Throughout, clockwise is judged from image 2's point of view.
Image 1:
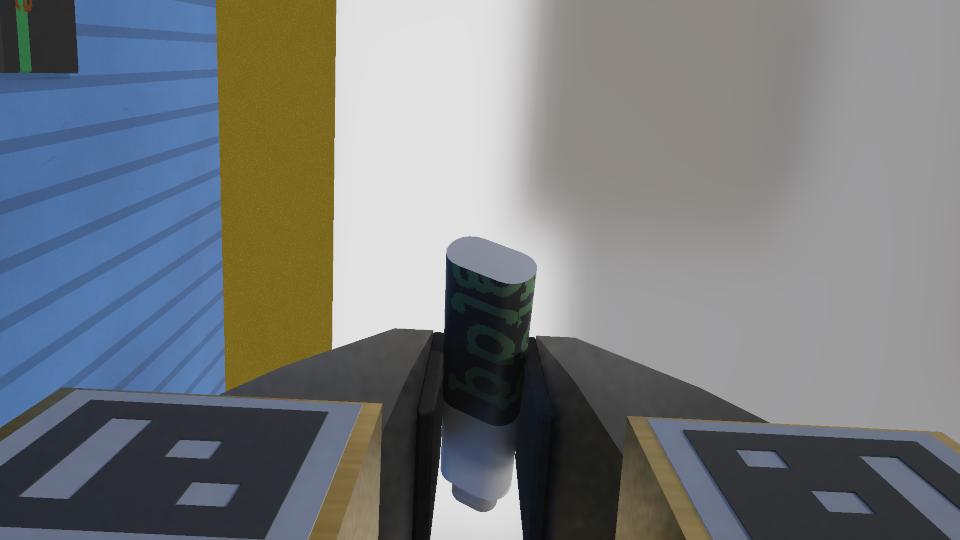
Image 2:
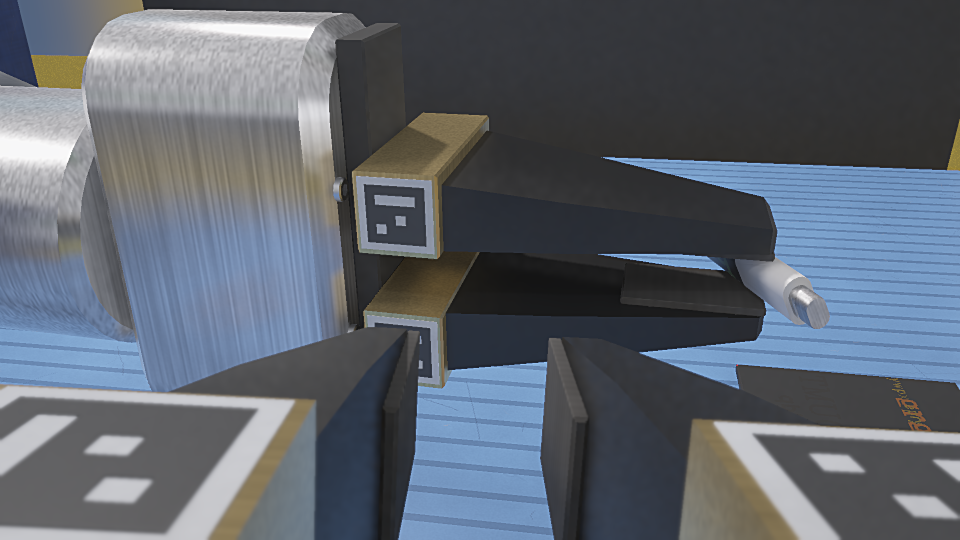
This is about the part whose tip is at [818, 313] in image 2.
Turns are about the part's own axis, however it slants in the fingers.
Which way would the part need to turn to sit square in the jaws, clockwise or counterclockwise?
clockwise
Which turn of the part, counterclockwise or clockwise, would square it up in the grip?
clockwise
